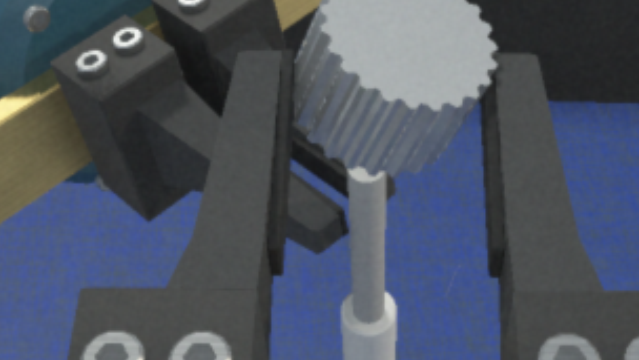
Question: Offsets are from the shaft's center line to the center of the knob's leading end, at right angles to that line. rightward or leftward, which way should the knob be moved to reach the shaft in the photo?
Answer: leftward

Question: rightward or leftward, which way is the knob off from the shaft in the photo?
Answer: rightward

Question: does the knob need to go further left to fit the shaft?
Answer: yes

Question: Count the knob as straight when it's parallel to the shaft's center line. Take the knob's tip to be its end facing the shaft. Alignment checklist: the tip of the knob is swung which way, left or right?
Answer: left

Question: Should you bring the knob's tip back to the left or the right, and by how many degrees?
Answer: The right, 18°

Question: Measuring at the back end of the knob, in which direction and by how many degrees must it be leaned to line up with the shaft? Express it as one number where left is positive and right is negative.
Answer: +18°

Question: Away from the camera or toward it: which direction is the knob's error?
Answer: Toward the camera.

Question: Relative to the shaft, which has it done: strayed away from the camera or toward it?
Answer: toward
